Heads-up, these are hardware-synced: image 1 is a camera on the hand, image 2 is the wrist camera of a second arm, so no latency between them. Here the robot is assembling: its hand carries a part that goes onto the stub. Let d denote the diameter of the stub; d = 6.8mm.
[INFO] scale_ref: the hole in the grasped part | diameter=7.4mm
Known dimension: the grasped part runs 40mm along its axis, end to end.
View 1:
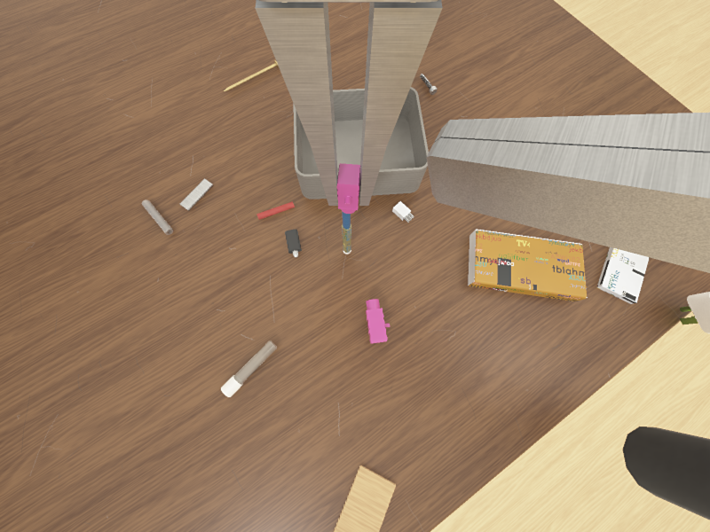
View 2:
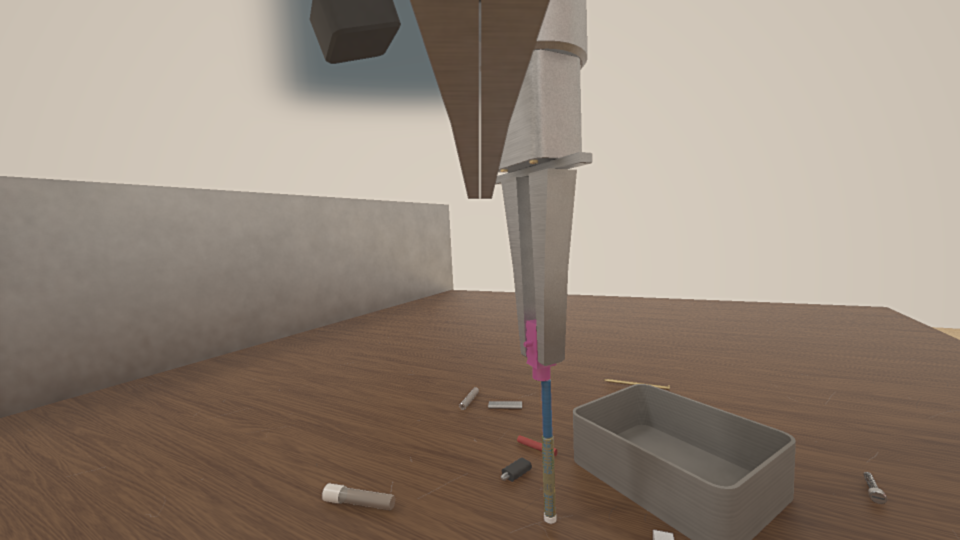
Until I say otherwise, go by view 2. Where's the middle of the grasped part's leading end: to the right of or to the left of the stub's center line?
Left
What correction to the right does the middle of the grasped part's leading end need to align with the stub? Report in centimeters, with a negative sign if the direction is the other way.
0.29
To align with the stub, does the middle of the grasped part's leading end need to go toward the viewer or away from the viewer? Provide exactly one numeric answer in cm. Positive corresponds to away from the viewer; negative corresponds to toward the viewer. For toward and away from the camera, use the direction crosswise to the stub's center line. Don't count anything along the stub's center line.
0.45
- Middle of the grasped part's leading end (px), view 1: (348, 206)
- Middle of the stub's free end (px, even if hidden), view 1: (346, 202)
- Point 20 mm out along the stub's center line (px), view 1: (345, 187)
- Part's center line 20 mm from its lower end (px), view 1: (348, 191)
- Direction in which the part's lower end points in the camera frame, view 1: [-0.01, 0.31, 0.95]
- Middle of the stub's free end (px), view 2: (545, 379)
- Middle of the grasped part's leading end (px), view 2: (541, 377)
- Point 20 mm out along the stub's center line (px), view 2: (545, 351)
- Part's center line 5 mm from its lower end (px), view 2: (541, 370)
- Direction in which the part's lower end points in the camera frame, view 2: [0.03, 0.99, 0.10]
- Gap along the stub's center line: 0.29 cm
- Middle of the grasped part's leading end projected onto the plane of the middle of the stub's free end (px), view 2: (541, 381)
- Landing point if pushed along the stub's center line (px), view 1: (348, 208)
